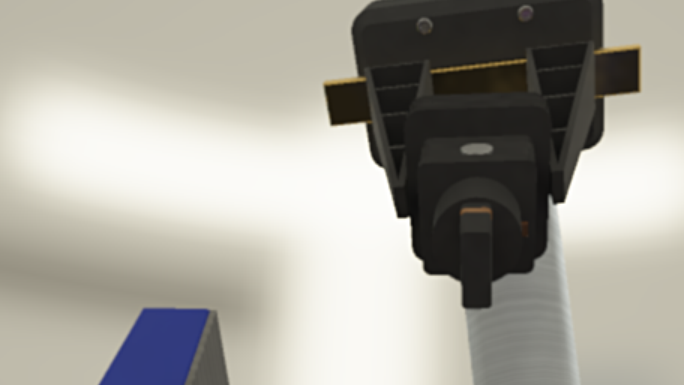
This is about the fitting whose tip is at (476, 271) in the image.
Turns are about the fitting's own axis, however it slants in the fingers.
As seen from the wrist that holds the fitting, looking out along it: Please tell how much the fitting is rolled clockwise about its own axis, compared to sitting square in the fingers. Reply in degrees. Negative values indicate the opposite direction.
-4

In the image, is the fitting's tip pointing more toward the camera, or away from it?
Toward
